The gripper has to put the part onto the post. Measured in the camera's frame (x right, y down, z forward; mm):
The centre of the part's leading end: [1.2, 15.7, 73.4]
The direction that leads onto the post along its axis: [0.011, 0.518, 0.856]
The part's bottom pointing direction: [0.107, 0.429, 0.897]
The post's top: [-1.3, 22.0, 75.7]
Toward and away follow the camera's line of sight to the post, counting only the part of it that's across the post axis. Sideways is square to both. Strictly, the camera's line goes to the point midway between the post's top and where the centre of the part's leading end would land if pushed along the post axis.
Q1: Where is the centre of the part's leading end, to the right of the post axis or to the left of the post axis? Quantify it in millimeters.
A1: Right, 2.7 mm

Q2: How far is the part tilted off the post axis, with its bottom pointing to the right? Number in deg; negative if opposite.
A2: 6

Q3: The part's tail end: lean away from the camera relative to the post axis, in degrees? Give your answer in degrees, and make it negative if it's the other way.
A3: -5

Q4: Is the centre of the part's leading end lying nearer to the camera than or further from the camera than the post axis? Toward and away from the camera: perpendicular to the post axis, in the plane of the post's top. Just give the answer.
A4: Further
